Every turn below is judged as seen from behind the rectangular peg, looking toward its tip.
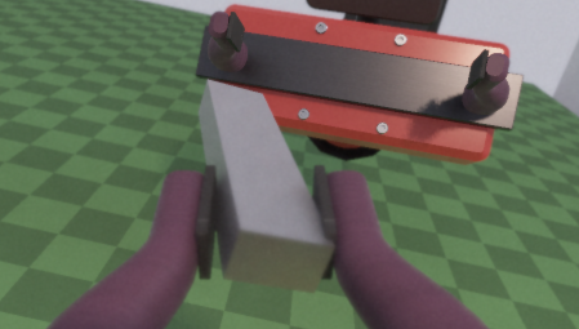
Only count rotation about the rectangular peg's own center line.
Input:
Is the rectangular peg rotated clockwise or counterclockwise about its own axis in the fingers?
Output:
Clockwise
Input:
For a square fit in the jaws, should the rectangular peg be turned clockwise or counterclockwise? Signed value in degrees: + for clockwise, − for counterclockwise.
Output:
-18
